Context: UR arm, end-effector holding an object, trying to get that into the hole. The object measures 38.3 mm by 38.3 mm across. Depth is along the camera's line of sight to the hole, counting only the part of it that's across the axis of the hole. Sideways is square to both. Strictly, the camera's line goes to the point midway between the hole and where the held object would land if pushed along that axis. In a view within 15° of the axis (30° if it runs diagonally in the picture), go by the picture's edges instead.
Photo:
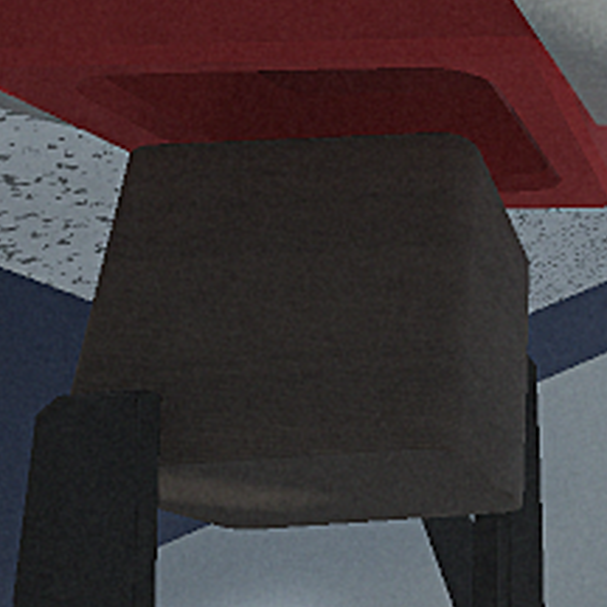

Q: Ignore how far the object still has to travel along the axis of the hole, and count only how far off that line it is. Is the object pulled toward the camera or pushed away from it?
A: pushed

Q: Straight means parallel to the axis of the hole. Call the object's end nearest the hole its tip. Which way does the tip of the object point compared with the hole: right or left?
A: Right

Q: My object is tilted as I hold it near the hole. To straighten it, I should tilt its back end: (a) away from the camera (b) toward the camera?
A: a

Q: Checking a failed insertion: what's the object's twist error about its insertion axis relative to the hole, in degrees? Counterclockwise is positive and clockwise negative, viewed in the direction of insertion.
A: -2°

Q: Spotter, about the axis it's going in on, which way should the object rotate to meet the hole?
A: Counterclockwise

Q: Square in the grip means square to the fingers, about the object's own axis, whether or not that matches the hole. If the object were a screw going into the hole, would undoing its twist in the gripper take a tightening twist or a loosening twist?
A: It would take a loosening twist of 29 degrees.

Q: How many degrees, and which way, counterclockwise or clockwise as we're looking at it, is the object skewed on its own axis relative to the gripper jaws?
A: 29 degrees clockwise

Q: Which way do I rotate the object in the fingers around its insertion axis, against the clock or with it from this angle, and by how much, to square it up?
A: Against the clock, 29°
